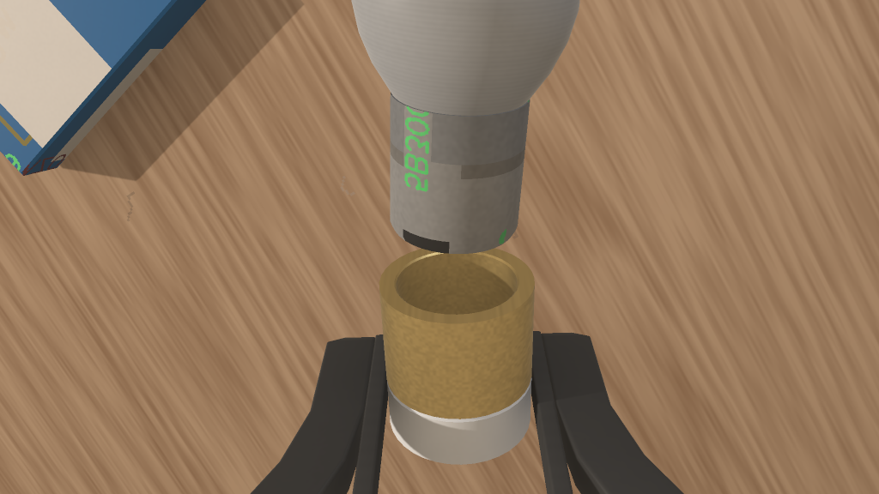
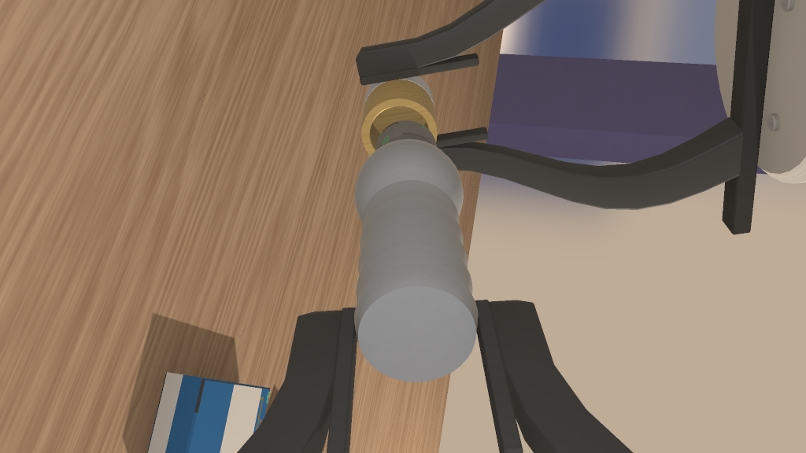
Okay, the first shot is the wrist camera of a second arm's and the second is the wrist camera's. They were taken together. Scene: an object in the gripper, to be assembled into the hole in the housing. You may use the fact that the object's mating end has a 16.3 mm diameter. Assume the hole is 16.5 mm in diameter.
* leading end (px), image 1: (453, 223)
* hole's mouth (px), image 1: (456, 280)
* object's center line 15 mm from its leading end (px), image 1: (459, 111)
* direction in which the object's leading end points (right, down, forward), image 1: [-0.04, 0.87, 0.49]
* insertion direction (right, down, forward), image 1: [0.03, 0.88, 0.47]
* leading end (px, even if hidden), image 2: (406, 148)
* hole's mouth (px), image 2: (399, 134)
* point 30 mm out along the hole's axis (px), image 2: (399, 185)
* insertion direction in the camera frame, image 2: [-0.01, -0.52, 0.85]
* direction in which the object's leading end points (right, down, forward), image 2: [-0.02, -0.46, 0.89]
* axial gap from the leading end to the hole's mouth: 9.4 mm
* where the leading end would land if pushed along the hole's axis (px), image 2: (405, 134)
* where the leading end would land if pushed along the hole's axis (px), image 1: (455, 286)
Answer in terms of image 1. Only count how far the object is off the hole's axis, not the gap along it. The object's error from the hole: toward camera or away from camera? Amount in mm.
Toward camera, 1.7 mm.
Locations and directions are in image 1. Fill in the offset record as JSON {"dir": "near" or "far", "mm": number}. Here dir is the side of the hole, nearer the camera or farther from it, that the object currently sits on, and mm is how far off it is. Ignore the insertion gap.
{"dir": "near", "mm": 1.7}
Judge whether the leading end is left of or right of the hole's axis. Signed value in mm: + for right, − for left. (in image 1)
-0.2
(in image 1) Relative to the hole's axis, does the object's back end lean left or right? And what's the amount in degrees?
3.9° right
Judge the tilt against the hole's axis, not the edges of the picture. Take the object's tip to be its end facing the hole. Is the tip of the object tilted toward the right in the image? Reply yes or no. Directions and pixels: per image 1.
no
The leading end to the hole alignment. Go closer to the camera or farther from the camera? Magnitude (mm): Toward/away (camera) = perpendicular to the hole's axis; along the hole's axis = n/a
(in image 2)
0.1 mm farther
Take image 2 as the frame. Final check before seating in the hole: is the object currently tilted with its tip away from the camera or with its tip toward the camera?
It is tilted with its tip 4.1° away from the camera.
